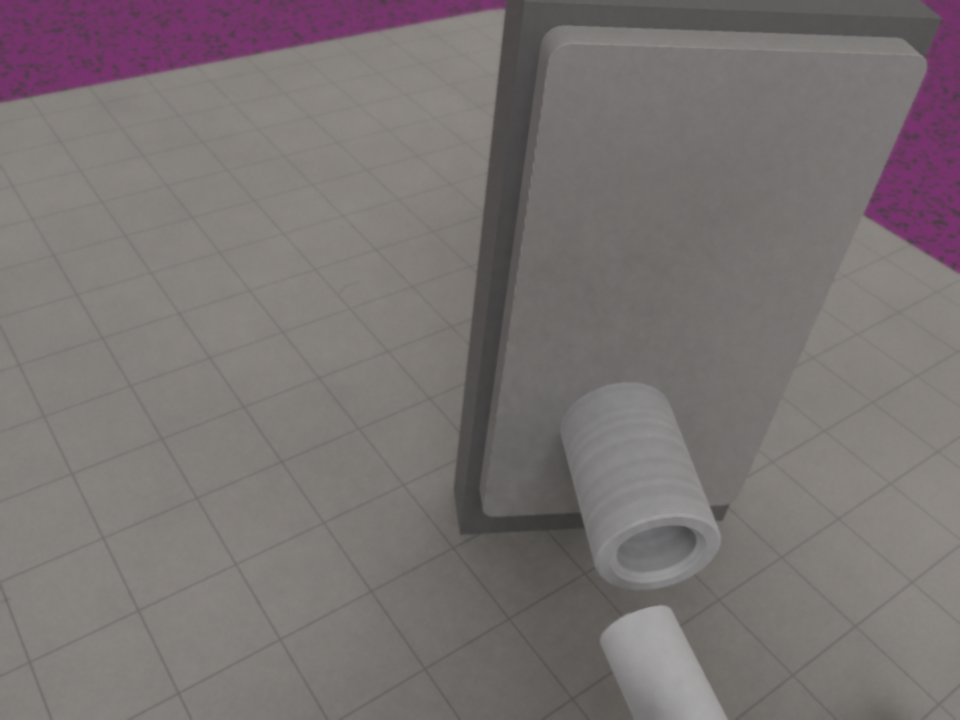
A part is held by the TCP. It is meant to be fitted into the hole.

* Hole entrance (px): [658, 555]
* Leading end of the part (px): [634, 624]
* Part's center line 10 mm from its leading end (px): [668, 694]
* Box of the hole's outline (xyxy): [618, 530, 698, 578]
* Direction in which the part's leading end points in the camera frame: [-0.32, -0.71, 0.62]
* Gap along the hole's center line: 11.3 mm
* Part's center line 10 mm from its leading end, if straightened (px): [654, 695]
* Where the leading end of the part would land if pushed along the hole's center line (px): [614, 554]

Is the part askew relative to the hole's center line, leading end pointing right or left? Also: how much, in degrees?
9.5° left

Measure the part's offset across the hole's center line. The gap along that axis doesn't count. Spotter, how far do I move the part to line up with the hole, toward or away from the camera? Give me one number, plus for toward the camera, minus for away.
-3.3 mm

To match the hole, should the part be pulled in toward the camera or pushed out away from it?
Pushed out

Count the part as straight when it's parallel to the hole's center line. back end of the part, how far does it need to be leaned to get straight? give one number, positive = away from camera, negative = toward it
-8.4°

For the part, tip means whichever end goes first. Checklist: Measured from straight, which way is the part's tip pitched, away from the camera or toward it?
The tip is pitched 8.4° toward the camera.
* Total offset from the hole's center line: 6.8 mm
